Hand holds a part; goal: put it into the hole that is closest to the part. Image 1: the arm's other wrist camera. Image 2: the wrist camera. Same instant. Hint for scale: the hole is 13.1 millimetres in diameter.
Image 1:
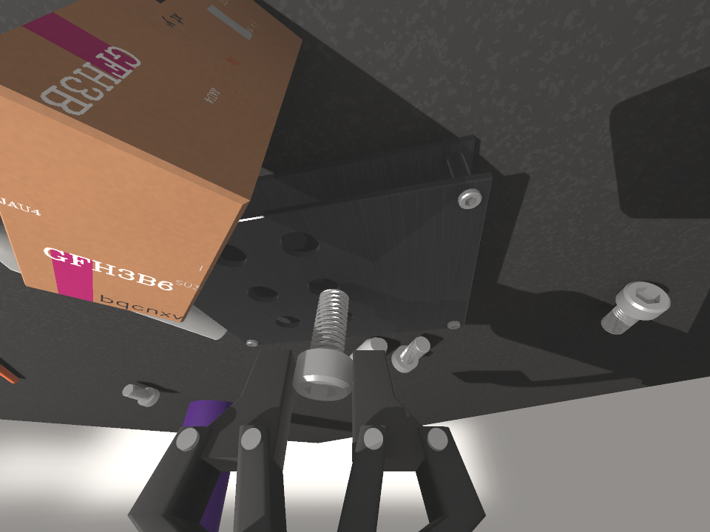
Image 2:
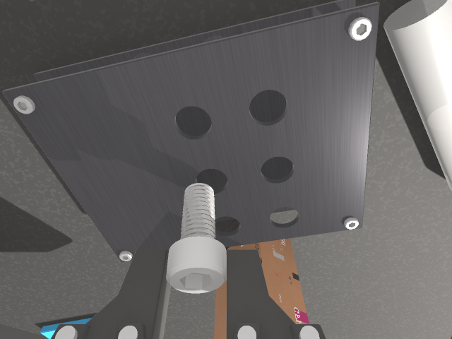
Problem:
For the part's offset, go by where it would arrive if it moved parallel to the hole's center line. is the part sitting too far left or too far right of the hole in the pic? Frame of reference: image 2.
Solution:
too far left
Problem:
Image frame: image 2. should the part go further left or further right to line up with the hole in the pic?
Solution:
further right
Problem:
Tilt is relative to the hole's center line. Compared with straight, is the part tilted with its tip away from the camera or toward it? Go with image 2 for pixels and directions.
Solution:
It's tilted with its tip toward the camera.
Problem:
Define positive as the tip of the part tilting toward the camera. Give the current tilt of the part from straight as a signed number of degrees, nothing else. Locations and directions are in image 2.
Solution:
6
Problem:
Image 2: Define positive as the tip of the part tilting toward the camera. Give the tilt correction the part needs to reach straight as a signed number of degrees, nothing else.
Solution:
-6
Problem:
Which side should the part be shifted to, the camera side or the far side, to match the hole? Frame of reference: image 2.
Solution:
The camera side, 2 mm.
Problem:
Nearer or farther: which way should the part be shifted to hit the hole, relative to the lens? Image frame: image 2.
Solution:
Nearer
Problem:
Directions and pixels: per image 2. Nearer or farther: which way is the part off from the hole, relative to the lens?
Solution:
Farther
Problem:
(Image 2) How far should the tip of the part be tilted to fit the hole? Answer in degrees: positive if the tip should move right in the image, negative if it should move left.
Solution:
+4°
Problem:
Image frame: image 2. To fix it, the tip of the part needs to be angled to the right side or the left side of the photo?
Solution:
It needs to be angled to the right side.
